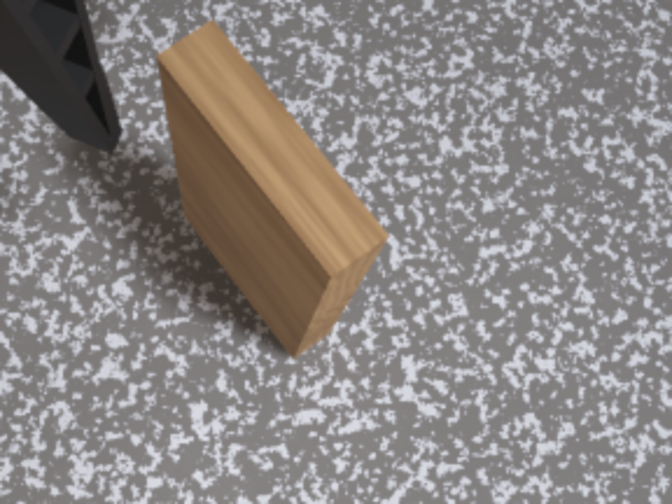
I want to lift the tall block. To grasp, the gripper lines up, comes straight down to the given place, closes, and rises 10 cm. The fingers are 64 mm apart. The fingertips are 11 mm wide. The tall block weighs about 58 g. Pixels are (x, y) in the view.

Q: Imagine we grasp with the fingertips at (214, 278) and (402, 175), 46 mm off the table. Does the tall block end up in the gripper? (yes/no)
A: yes
